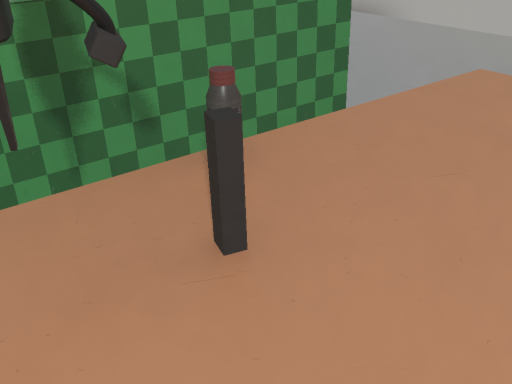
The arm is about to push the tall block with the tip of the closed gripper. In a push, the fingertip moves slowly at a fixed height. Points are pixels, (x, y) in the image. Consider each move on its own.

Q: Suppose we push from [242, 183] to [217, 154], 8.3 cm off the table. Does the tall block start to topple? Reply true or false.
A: true

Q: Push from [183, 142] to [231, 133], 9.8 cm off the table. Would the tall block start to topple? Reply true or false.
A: true
